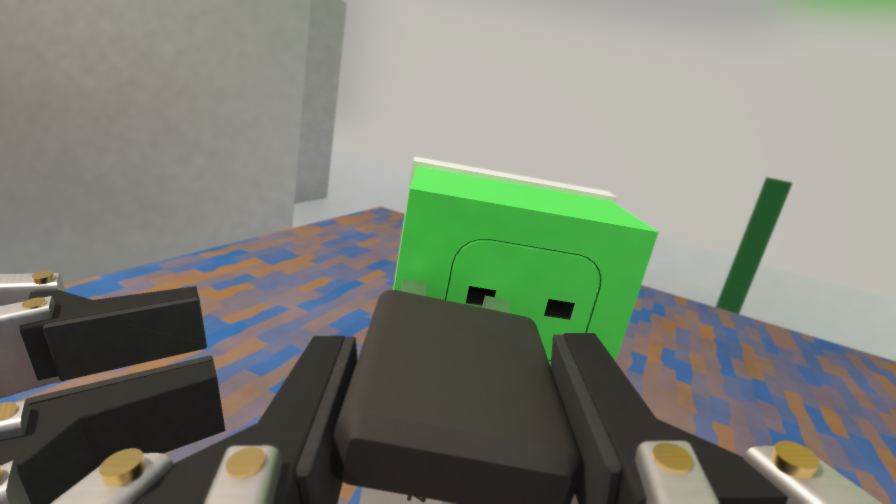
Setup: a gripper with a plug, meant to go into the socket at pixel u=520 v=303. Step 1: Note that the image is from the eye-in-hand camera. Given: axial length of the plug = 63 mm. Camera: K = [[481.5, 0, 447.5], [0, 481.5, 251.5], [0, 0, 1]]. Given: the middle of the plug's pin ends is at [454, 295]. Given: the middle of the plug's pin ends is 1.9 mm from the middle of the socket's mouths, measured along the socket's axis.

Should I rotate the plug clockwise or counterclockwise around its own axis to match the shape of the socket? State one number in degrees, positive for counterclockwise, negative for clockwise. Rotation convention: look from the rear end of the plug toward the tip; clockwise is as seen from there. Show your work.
Across its tip, its midline runs from [402, 284] to [505, 306]
Matched to the socket, that would run from [401, 286] to [506, 304]
So it's rolled about 2° clockwise
Final answer: +2
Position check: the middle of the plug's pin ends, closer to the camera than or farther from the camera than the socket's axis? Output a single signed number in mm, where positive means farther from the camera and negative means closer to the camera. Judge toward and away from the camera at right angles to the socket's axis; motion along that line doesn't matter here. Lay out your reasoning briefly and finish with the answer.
Tip at [454, 295], socket at [520, 303]
Gap along the axis ≈ 1.9 mm
Pushed straight in, it lands at [454, 292]
Its miss has a component of 24.0 px closer to the camera
Scale that way ≈ 3.37 px/mm
Offset = 24.0 / 3.37 = 7.1 mm
Final answer: -7.1
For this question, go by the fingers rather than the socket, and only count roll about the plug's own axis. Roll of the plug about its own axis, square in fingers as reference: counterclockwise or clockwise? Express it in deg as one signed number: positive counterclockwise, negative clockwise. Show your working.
Across its tip, its midline runs from [402, 284] to [505, 306]
Square in the fingers, that would run from [401, 295] to [507, 295]
So it's rolled about 13° clockwise
Final answer: -13
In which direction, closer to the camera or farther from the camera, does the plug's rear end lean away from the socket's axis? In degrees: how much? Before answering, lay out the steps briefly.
Tip at [454, 295]
50 mm back along its center line: [455, 421]
If it were straight, that would be at [461, 415]
The difference has a component of 4.4 px farther from the camera
At about 5.01 px/mm, that's 4.4 / 5.01 = 0.9 mm
Its rear end leans asin(0.9 / 50) = 1° that way, so its tip points closer to the camera
Final answer: farther, 1°
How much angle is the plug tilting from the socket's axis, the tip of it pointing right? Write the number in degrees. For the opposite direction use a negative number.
+1
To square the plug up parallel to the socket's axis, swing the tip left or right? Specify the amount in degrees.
left, 1°
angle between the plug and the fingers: 1°
